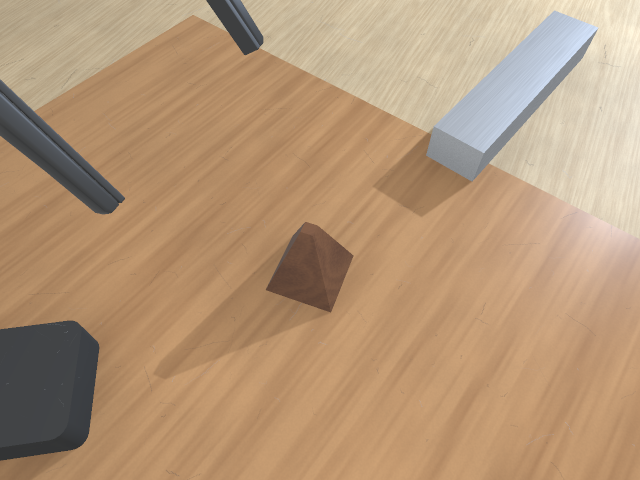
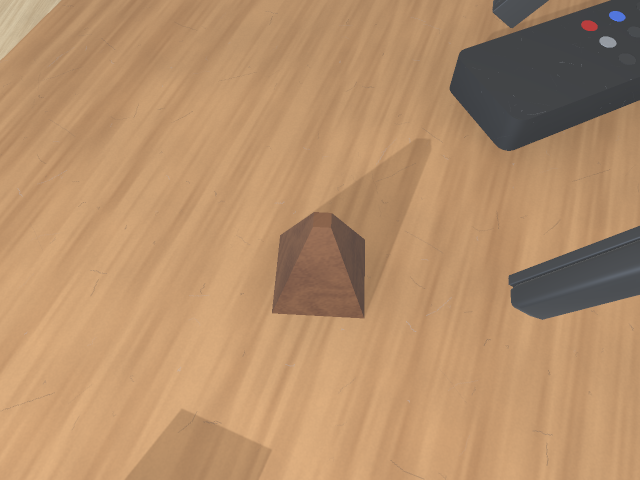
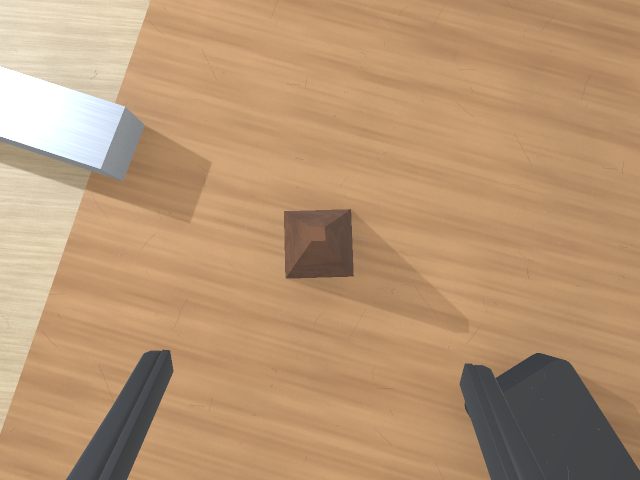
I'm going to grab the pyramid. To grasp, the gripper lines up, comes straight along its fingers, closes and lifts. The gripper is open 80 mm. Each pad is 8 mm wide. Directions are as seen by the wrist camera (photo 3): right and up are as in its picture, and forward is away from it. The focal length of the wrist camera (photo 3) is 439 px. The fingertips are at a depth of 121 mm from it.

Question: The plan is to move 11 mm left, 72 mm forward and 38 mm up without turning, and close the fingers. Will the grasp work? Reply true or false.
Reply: true

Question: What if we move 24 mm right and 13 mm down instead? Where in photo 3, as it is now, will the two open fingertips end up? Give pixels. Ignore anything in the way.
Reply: (257, 408) and (546, 421)

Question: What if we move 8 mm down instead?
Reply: (172, 387) and (461, 400)

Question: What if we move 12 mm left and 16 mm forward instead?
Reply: (151, 345) and (405, 357)

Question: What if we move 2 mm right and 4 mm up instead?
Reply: (179, 347) and (468, 360)

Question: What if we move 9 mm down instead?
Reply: (172, 393) and (461, 407)

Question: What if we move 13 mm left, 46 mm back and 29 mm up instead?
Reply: (7, 267) and (469, 287)

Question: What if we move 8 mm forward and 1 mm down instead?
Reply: (182, 354) and (454, 366)
